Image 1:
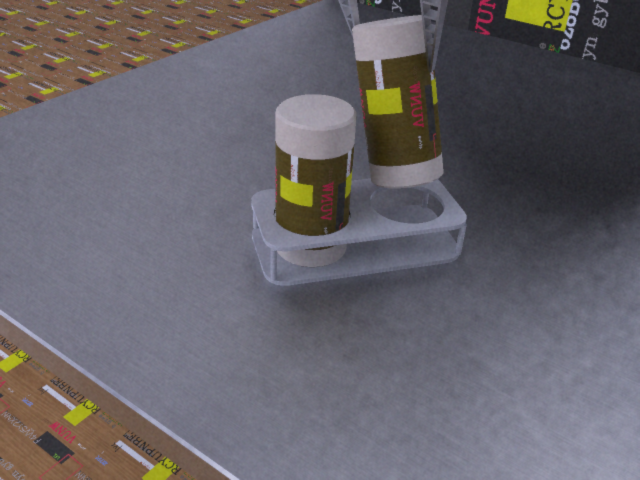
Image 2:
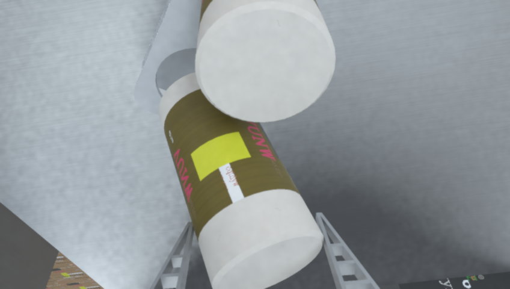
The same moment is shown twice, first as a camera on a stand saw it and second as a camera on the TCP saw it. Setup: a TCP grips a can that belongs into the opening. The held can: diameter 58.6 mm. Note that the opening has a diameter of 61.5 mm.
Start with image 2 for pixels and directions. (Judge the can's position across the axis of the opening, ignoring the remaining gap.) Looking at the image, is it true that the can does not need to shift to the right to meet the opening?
Yes
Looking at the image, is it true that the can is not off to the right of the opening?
No
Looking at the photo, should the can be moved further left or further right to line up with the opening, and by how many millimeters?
Further left, 3 mm
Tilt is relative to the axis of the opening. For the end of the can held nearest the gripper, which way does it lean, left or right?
right
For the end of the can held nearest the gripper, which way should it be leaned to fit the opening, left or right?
left
